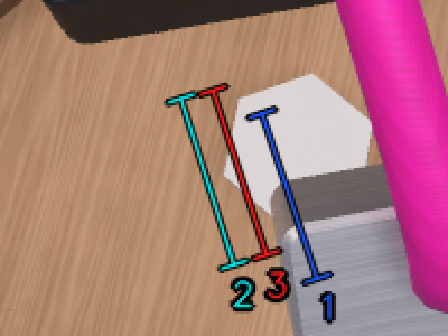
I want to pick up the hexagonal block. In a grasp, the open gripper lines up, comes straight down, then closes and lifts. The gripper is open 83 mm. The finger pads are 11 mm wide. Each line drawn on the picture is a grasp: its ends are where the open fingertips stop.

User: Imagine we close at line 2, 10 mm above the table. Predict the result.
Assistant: The fingers miss it, and close on air.
